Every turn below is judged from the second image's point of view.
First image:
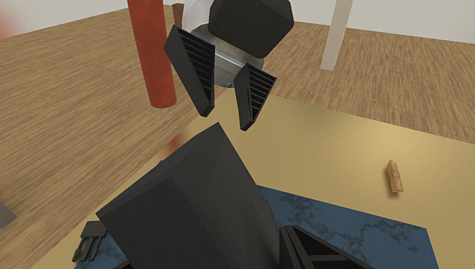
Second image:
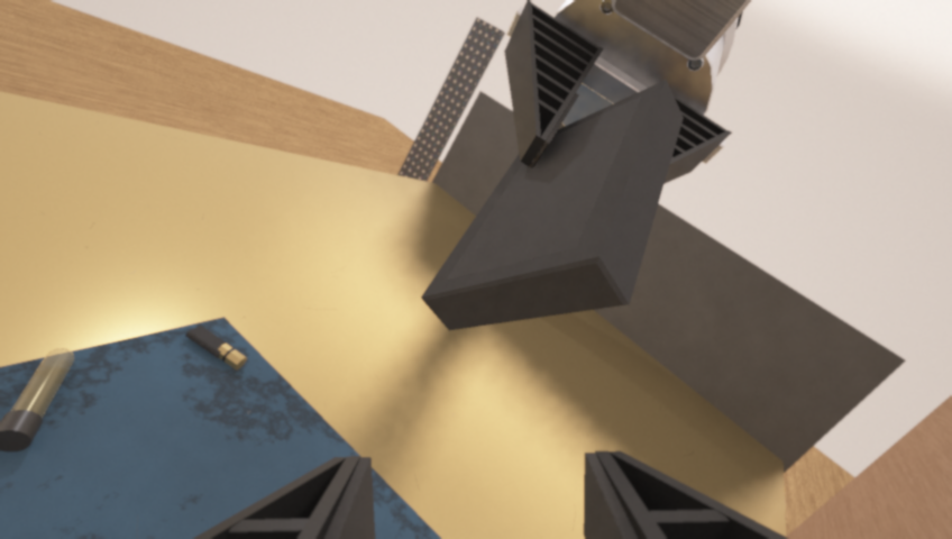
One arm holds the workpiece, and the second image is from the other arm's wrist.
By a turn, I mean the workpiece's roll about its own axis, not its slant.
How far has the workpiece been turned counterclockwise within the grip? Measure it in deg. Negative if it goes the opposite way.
-29

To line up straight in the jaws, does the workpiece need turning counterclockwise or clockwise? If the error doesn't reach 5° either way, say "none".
counterclockwise

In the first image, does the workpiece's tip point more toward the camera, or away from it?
away
